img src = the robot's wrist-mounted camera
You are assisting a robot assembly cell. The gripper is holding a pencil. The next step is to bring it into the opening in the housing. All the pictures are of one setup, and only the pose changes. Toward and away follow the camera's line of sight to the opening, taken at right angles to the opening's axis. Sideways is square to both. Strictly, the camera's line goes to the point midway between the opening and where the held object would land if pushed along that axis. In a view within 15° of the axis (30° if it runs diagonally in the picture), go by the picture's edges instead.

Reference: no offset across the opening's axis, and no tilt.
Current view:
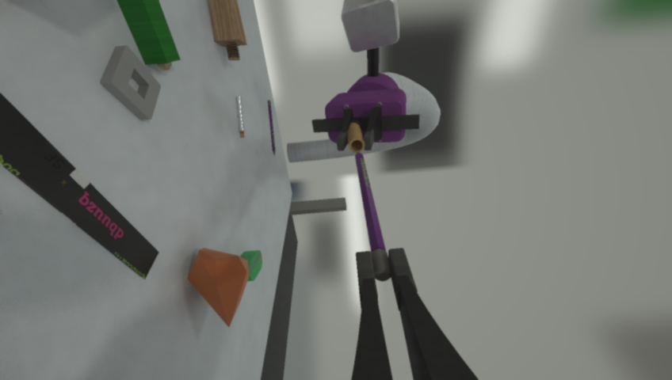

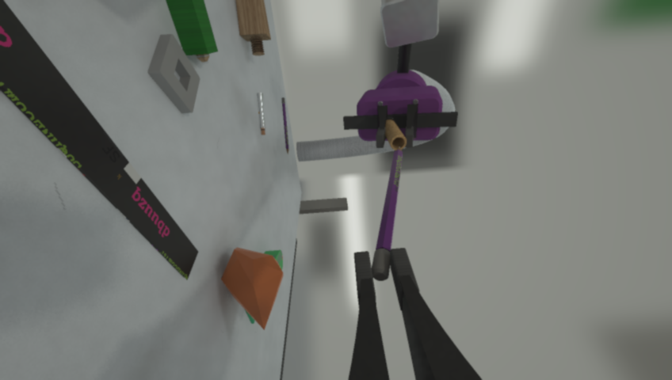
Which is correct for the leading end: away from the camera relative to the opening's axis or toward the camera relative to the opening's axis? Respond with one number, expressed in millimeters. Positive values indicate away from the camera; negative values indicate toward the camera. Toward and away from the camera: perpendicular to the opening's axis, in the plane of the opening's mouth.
-1.0
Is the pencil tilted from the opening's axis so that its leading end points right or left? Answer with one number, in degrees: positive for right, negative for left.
14

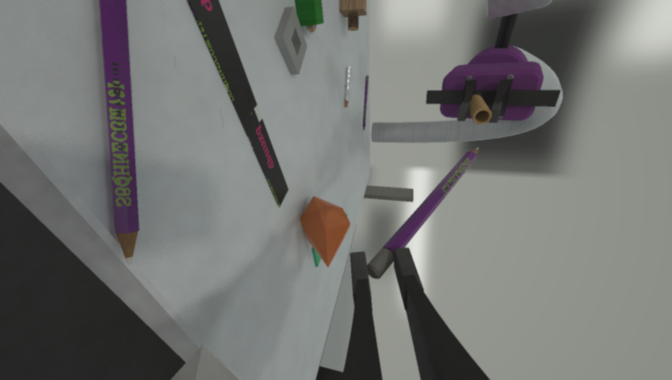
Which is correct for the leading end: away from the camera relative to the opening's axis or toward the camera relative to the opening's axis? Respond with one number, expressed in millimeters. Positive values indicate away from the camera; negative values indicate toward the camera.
0.5
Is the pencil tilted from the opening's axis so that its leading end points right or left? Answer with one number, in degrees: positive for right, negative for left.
22
